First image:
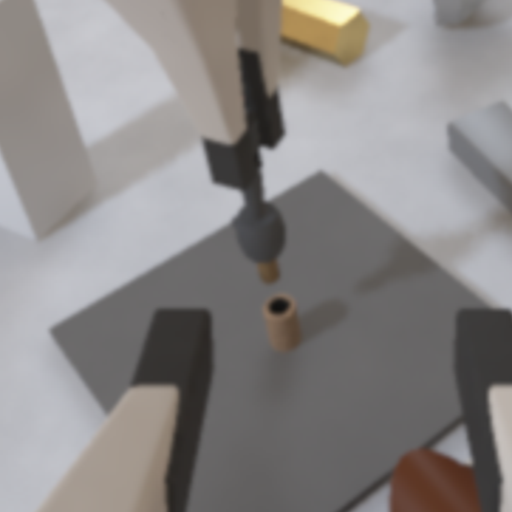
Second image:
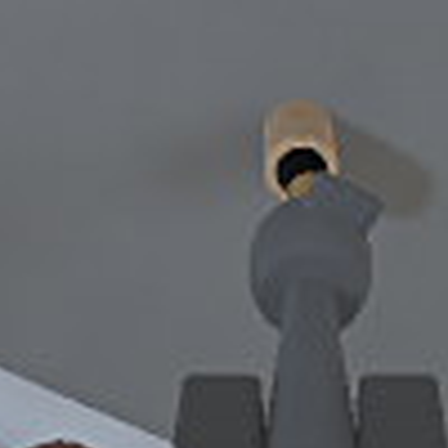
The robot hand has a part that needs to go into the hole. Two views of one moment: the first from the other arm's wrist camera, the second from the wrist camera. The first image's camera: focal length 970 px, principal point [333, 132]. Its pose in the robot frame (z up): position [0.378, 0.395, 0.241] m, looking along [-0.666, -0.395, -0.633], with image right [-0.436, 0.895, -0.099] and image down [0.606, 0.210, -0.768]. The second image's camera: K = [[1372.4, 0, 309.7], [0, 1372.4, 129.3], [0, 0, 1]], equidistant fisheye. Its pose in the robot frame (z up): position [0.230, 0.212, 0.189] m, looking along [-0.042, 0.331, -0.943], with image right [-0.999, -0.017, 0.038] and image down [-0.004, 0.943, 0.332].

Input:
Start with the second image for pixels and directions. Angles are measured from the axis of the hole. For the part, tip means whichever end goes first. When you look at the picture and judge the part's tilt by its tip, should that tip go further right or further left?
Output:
The tip should go further left.

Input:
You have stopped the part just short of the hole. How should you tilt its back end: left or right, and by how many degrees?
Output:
Right, 2°

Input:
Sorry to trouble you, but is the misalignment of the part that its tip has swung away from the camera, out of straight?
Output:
No

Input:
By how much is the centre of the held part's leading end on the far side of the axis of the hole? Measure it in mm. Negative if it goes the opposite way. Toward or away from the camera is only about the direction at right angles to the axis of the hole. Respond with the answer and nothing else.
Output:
-1

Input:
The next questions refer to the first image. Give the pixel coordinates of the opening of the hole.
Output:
[279, 306]

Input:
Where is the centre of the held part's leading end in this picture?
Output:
[270, 276]

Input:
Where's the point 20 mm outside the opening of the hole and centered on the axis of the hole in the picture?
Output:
[269, 260]

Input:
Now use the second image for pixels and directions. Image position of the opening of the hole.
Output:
[301, 171]

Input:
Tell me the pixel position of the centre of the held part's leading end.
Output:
[310, 194]

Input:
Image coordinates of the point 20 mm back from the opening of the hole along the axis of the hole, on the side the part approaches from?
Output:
[307, 232]

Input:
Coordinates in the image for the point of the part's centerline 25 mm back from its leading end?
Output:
[310, 289]

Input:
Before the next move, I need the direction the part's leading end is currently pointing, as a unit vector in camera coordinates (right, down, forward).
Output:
[0.00, -0.36, 0.93]

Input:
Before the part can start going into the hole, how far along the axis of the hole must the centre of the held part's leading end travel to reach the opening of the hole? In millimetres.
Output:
12 mm

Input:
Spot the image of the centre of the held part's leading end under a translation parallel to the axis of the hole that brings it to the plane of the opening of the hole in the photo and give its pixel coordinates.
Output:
[306, 160]

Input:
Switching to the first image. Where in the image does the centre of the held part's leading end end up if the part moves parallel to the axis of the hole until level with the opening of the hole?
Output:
[275, 303]
